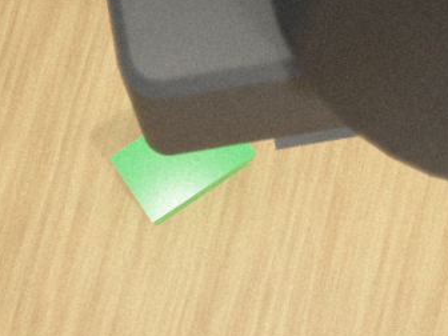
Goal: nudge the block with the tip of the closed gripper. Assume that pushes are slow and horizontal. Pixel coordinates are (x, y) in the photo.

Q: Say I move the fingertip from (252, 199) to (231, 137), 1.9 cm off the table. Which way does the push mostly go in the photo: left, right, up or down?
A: up

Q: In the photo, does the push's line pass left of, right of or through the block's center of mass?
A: Right of it

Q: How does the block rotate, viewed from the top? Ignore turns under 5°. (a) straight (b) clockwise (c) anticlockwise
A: c
